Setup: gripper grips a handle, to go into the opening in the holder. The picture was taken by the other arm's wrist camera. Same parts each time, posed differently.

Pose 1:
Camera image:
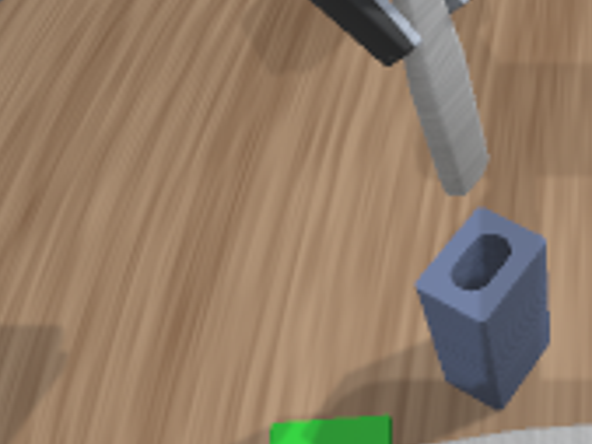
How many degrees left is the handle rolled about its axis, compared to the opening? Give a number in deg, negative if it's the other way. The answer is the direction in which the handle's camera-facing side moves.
0
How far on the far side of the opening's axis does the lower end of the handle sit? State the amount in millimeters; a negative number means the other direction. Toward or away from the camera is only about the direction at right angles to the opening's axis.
5.7
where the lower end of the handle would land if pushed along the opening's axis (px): [478, 244]

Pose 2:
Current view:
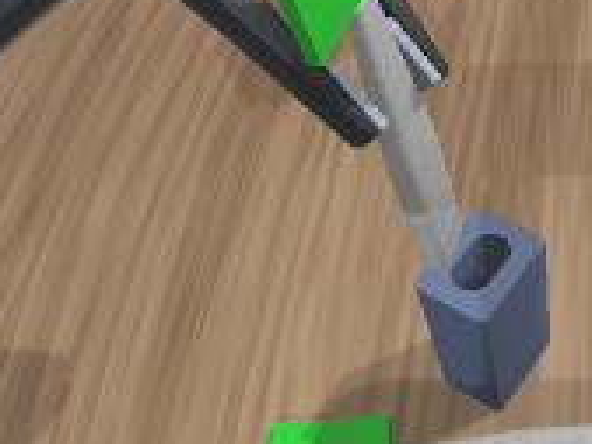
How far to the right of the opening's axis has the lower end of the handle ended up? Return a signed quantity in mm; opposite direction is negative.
-7.8
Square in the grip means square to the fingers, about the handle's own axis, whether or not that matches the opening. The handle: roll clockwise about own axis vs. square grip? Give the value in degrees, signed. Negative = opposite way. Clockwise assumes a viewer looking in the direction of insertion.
-19
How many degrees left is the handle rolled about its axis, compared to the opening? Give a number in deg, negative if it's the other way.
-16
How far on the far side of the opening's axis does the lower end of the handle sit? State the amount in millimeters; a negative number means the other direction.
-8.7
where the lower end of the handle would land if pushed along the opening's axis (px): [456, 295]

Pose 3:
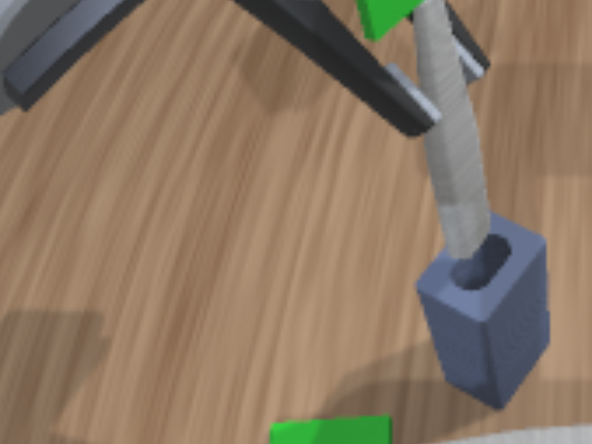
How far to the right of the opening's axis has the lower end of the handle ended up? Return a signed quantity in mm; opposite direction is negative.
-1.9
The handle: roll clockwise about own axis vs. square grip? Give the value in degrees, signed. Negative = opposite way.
0
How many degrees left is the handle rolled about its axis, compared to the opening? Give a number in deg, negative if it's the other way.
0
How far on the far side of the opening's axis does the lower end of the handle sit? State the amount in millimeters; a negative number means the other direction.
-0.3
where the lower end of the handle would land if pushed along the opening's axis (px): [474, 263]

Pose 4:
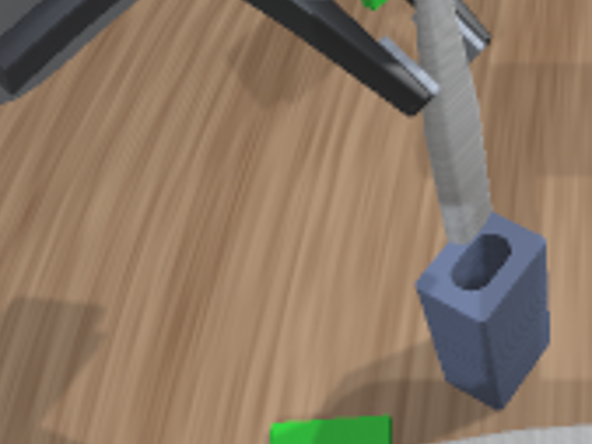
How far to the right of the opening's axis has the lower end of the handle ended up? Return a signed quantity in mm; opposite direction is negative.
-1.3
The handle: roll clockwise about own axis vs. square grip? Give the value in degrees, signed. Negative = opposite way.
0
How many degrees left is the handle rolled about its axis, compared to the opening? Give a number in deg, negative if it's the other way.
0
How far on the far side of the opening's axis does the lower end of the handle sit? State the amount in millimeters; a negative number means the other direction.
-1.2
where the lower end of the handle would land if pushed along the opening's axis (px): [476, 266]

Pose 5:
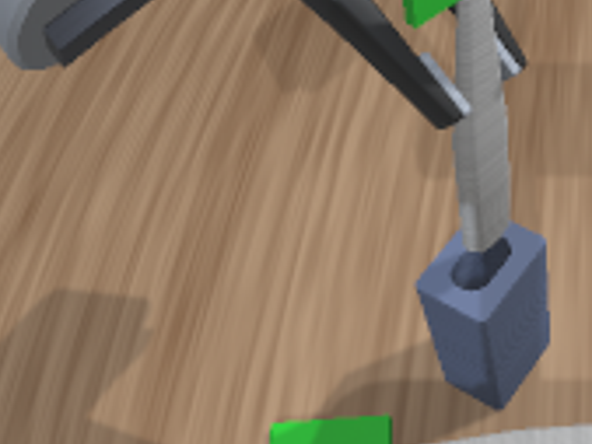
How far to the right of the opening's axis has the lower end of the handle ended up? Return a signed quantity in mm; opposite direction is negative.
2.4
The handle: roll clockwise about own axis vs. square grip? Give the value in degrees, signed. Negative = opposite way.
0
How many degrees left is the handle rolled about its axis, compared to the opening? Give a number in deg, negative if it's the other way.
8
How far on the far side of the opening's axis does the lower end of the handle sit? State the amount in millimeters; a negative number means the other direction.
0.8
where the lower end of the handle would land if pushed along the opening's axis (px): [489, 257]

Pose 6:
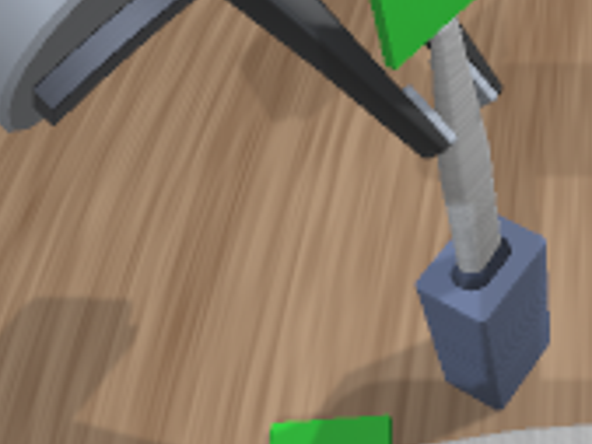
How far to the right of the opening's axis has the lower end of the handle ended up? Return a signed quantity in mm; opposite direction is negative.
0.0
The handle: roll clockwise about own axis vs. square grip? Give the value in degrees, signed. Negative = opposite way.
0
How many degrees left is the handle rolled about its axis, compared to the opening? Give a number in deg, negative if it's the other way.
0
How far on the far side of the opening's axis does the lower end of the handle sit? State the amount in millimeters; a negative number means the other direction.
0.0
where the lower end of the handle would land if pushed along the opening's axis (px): [481, 261]

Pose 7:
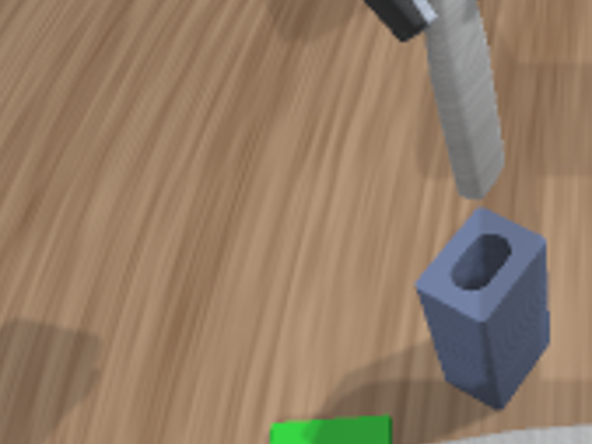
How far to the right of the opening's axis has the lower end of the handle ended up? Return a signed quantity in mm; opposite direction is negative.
3.3
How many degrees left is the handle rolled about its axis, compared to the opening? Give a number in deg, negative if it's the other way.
-3
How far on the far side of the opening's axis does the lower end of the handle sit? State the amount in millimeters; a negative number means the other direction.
-3.0
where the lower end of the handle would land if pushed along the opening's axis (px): [494, 269]

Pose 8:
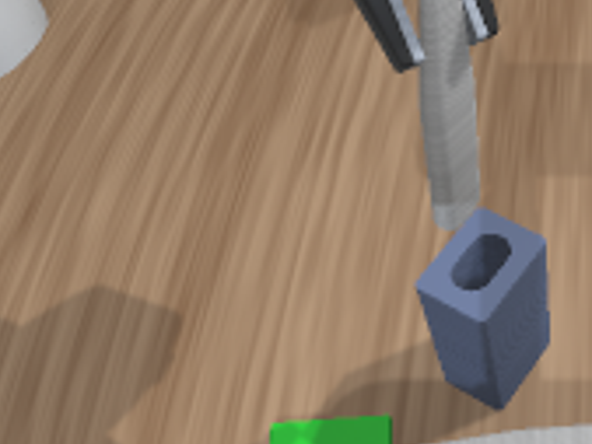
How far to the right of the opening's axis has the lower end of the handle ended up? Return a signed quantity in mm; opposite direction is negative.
-3.7
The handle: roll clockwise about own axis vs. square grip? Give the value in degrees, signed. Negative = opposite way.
-29
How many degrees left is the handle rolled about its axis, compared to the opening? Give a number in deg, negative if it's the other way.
0
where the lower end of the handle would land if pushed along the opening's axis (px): [466, 263]
